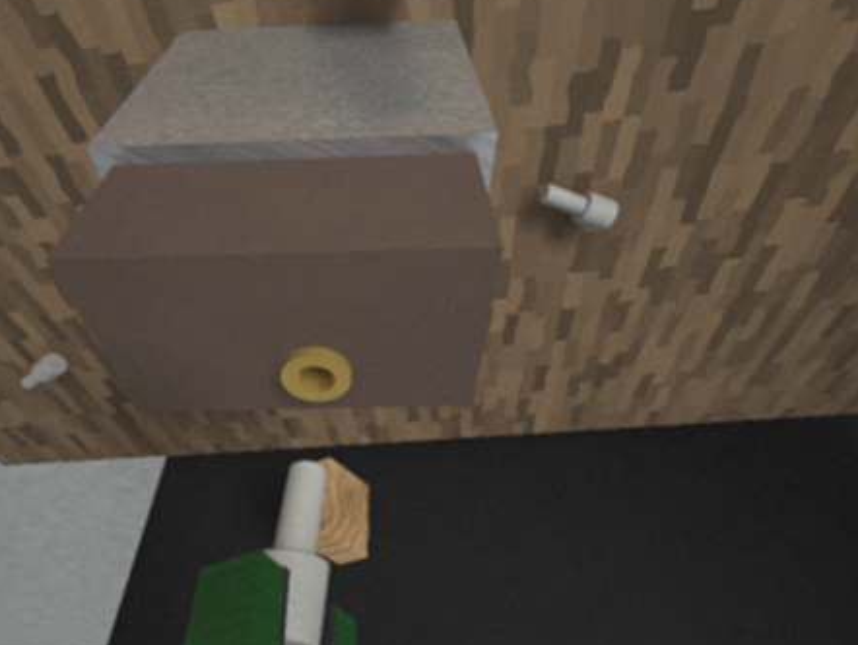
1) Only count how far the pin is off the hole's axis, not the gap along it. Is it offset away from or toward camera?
Away

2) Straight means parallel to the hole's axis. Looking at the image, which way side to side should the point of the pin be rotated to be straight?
Left

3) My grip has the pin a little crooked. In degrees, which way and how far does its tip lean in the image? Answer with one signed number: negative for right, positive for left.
-4°

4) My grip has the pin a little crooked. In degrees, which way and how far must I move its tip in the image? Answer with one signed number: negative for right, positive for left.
4°

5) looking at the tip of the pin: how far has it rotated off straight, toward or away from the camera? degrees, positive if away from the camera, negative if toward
-4°
